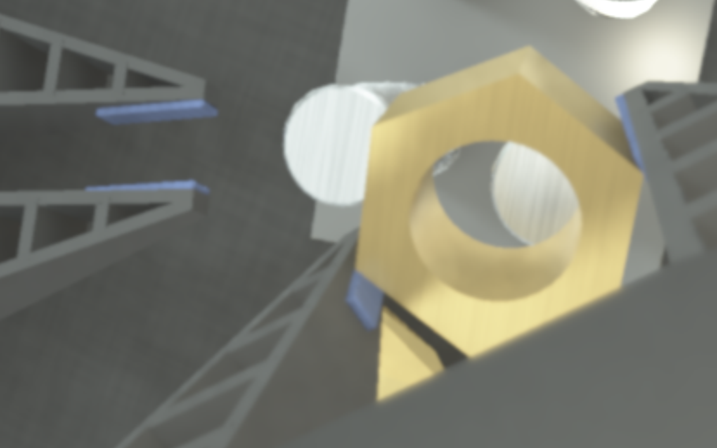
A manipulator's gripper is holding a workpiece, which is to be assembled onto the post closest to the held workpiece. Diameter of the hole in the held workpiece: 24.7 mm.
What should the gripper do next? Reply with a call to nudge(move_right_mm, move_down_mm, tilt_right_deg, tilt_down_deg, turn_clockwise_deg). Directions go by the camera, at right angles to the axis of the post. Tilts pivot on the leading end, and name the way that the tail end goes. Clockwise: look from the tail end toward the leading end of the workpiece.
nudge(5.1, 3.9, -3, -13, 0)
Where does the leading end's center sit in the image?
(508, 178)
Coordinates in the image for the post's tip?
(552, 188)
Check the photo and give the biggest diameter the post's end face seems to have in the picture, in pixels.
119 px
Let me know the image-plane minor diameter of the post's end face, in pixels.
116 px
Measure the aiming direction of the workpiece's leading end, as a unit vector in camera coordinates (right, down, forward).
[0.10, -0.31, 0.94]
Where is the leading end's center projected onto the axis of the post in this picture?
(539, 202)
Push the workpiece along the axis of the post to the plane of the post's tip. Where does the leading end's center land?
(524, 167)
